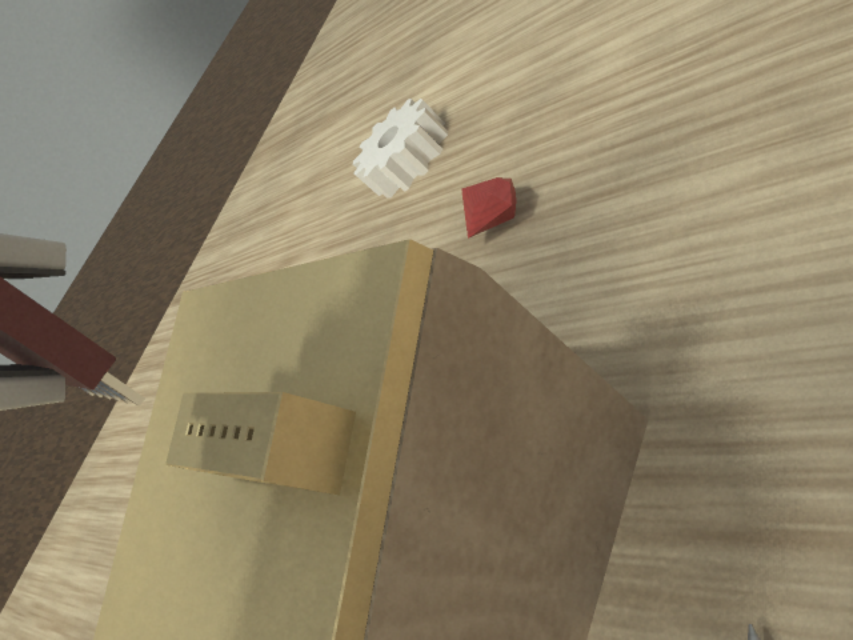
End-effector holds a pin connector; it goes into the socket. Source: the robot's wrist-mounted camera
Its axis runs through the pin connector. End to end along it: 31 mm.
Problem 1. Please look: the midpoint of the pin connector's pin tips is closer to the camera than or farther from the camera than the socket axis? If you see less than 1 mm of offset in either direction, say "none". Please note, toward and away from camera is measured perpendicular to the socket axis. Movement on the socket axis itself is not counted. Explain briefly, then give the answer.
Leading end at (116, 396), socket at (217, 431)
Gap along the axis ≈ 21.8 mm
Pushed straight in, it lands at (226, 422)
Its miss has a component of 6.6 px closer to the camera
Scale that way ≈ 2.35 px/mm
Offset = 6.6 / 2.35 = 2.8 mm
Answer: closer

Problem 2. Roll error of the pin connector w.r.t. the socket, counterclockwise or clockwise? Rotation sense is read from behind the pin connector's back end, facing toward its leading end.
clockwise

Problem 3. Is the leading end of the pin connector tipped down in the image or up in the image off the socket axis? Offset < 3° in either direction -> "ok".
down

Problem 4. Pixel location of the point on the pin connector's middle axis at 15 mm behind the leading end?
(41, 346)

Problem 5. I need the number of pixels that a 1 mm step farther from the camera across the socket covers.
2.3

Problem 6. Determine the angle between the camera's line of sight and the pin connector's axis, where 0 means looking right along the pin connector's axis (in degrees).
73

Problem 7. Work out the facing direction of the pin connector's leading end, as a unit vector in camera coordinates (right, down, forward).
[0.63, 0.60, 0.50]

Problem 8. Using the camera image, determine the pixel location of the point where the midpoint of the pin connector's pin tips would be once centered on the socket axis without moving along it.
(107, 407)
